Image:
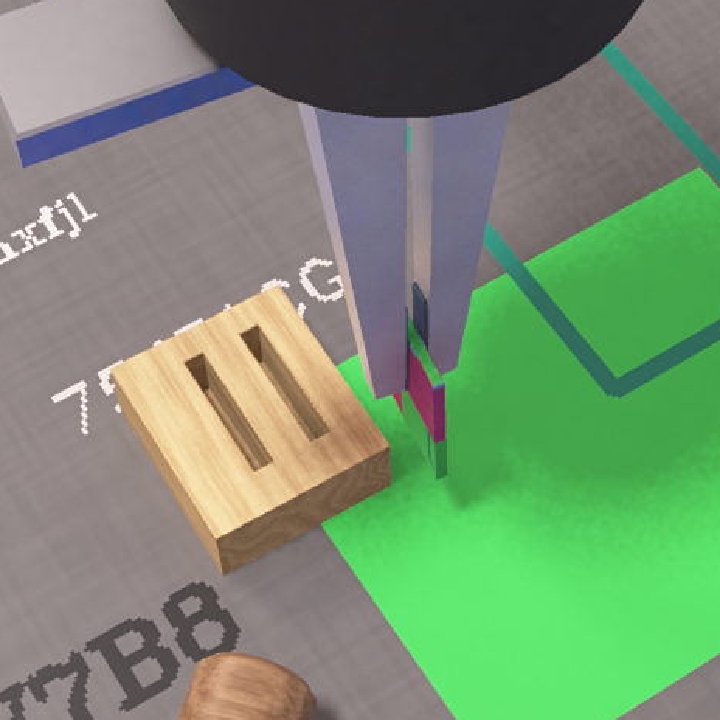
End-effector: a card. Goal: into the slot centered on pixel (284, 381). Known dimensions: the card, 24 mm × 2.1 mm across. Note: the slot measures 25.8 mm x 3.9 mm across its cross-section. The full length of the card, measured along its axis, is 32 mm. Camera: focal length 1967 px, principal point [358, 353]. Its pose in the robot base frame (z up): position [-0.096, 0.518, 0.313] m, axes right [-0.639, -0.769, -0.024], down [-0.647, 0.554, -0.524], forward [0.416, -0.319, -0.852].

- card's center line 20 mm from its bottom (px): [409, 363]
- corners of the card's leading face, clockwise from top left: [378, 370], [389, 365], [447, 476], [436, 480]
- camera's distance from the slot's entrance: 34.7 cm
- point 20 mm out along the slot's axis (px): [277, 320]
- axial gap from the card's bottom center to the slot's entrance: 2 mm
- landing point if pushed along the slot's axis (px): [412, 428]

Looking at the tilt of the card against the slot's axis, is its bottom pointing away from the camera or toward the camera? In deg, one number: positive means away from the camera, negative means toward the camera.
+1

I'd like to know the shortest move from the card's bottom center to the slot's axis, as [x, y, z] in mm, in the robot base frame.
[22.0, 11.0, 0.0]

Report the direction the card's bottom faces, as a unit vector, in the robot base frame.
[-0.01, -0.03, -1.00]

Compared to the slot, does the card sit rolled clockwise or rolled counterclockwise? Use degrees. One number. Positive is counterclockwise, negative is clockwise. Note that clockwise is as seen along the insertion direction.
-7

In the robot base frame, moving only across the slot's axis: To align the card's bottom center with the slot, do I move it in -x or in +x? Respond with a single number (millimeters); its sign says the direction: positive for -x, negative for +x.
-22

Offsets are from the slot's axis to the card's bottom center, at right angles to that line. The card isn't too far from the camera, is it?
No, it isn't.

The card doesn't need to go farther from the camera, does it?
Yes, it does.
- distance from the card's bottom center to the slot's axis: 25 mm
